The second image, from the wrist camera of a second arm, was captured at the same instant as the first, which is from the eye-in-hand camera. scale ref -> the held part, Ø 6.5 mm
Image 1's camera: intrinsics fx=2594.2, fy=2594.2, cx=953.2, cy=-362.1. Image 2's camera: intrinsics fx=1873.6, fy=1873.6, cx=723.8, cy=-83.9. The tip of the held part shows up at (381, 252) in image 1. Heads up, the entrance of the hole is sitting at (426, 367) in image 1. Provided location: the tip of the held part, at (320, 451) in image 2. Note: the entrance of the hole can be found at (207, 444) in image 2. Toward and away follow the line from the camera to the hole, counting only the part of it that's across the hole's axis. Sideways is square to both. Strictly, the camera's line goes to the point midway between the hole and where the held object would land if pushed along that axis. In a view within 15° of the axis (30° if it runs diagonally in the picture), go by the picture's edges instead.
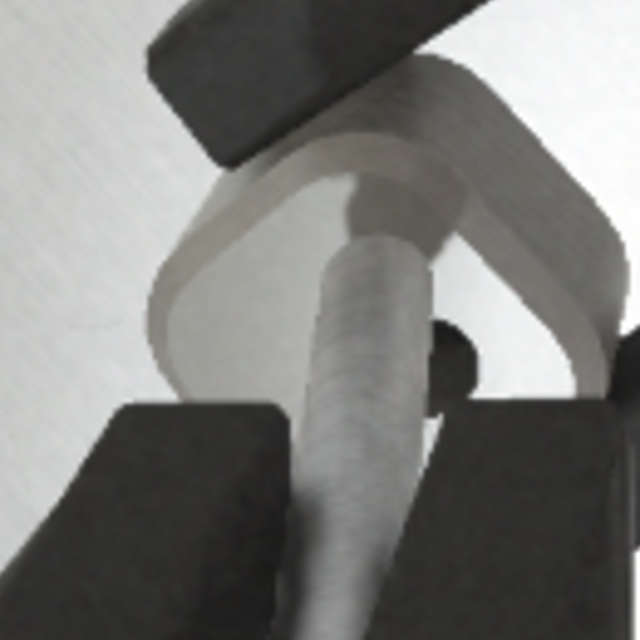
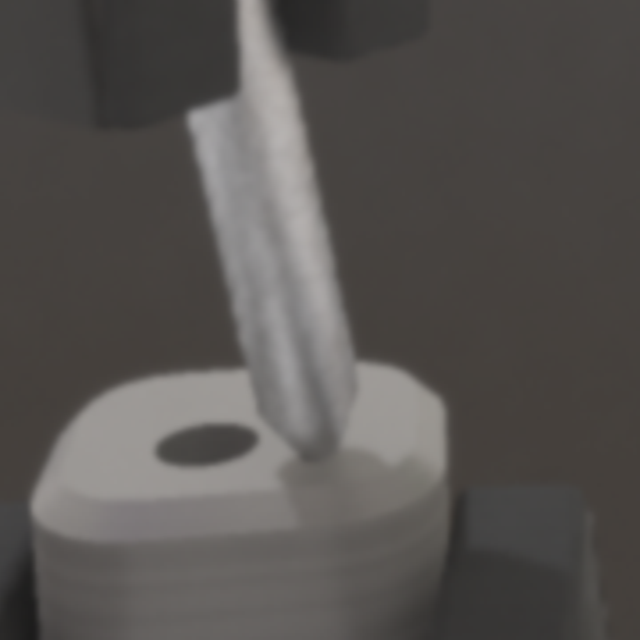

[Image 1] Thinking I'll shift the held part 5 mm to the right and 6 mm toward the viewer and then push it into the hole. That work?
Not yet. That move goes the wrong way. Tilt the held part's tail end 9° to the left, pivoting on its leading end. Shift the held part 5 mm to the right and 6 mm away from the viewer. Then push it straight in.
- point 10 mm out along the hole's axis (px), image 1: (394, 449)
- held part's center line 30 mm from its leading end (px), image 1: (349, 551)
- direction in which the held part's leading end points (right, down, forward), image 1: [-0.16, -0.27, 0.95]
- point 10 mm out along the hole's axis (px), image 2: (198, 298)
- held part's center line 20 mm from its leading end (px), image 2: (256, 164)
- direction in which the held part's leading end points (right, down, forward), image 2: [0.15, 0.96, 0.24]
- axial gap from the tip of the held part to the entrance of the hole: 0 mm
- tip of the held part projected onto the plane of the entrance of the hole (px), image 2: (320, 456)
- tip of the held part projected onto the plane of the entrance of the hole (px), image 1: (382, 249)
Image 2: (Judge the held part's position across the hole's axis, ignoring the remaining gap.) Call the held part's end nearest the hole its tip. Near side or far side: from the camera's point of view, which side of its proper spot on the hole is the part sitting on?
Near side
